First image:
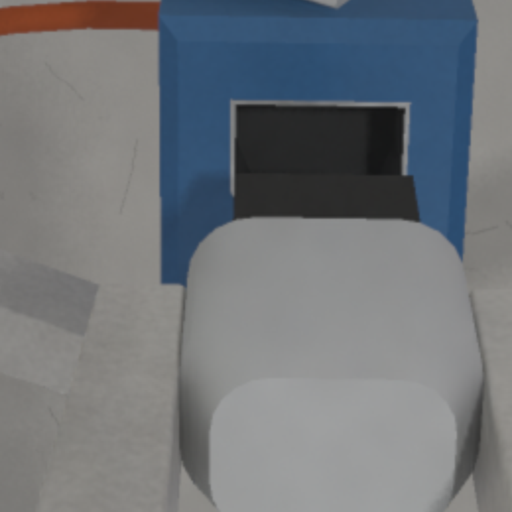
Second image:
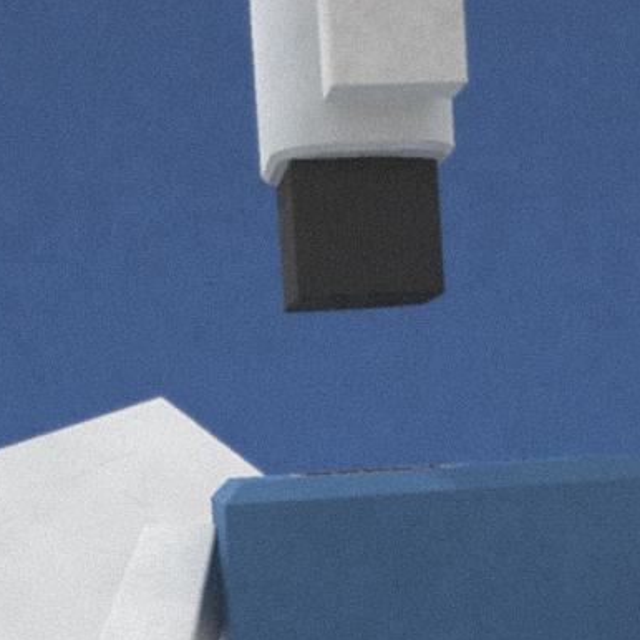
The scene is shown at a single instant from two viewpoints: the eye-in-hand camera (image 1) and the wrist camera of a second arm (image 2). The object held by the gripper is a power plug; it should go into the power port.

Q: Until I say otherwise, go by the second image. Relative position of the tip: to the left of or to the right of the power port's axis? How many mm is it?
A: 0 mm

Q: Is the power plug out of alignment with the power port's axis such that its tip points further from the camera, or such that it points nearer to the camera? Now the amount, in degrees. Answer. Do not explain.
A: 0.0°

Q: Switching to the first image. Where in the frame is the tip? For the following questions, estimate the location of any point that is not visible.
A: (321, 245)

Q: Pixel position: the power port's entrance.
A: (318, 176)

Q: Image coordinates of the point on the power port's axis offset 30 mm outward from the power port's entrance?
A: (326, 332)

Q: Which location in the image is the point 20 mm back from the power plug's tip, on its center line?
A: (327, 360)

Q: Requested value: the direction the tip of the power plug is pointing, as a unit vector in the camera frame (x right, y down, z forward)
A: [0.00, -0.45, 0.89]

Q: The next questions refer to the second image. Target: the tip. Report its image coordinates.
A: (363, 303)

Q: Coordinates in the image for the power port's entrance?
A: (374, 470)

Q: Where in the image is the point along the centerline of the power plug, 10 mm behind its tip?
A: (356, 187)

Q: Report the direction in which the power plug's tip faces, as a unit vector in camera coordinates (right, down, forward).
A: [0.06, 1.00, 0.06]

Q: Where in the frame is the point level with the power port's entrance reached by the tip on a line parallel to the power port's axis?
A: (374, 470)

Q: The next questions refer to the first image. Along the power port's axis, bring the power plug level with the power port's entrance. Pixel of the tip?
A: (318, 176)
